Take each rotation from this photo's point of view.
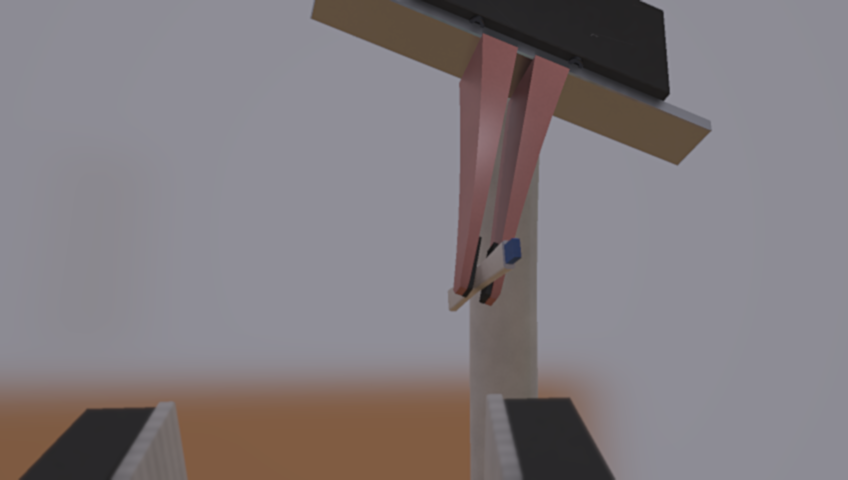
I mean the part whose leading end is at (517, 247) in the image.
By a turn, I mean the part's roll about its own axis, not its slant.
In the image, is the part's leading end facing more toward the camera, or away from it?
toward

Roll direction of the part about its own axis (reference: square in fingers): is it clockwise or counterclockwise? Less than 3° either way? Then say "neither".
counterclockwise

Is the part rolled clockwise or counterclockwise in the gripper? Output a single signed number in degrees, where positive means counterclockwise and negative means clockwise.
18
